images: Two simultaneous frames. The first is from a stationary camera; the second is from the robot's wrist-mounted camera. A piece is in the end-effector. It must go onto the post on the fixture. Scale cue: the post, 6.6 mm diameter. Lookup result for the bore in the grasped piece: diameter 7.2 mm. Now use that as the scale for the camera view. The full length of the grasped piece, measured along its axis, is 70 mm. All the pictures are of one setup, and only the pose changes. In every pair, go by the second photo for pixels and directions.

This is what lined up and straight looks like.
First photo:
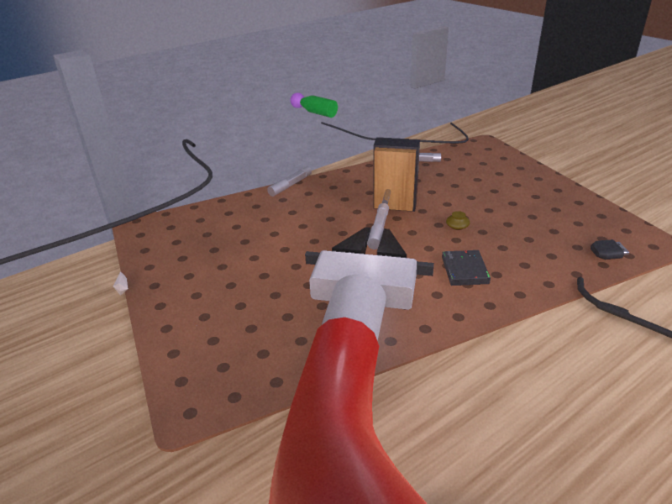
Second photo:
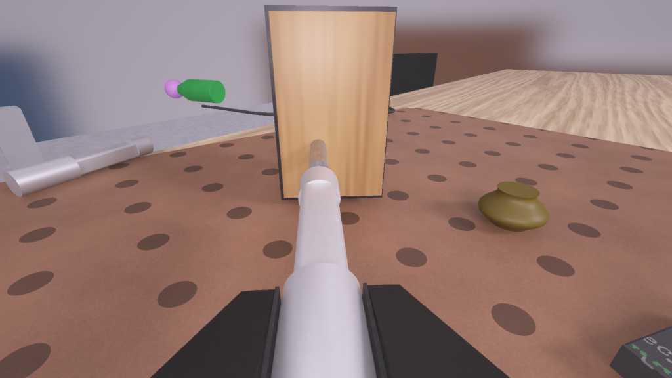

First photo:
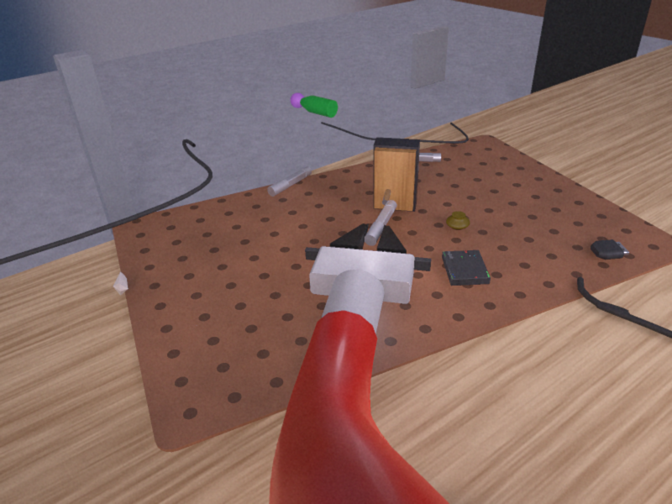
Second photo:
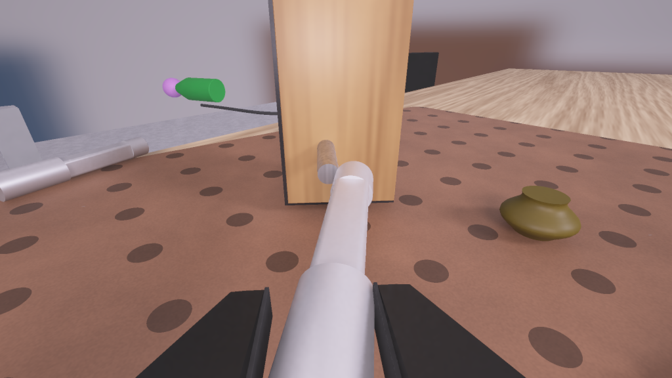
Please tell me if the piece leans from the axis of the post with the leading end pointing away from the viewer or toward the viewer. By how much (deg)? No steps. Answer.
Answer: 0.1° toward
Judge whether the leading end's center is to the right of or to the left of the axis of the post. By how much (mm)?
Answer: 7 mm right
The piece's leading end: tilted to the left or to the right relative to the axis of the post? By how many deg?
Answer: 10.9° right
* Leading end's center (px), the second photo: (354, 178)
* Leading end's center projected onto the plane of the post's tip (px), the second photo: (353, 176)
